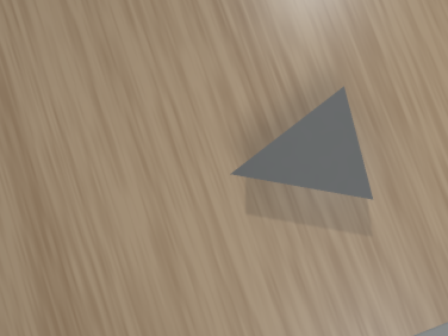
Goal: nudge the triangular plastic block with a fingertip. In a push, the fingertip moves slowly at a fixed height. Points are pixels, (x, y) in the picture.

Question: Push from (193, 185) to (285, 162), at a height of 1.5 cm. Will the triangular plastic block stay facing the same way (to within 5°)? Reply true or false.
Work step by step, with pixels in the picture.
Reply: In the picture, it goes mostly right.
The center of mass is at (317, 154).
The push's line passes through the center of mass.
Pushing right, through the center of mass, slides it with almost no turn.
Answer: true
